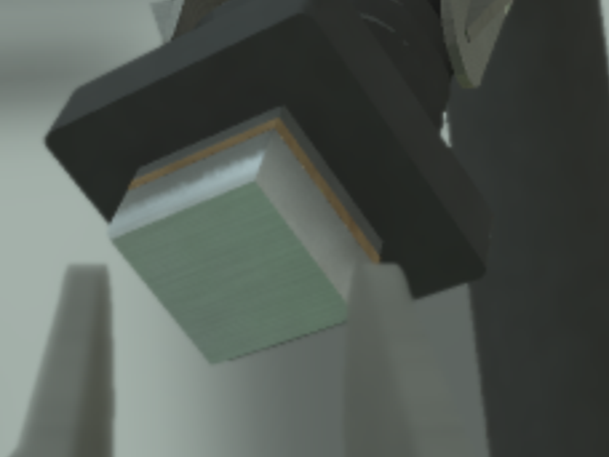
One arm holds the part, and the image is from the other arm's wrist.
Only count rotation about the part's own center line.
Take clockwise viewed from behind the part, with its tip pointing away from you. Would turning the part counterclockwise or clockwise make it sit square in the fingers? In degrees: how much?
16° counterclockwise
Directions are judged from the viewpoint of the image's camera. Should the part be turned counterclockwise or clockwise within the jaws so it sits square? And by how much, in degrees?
16° clockwise
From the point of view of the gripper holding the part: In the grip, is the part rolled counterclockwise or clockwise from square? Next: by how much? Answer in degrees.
16° clockwise
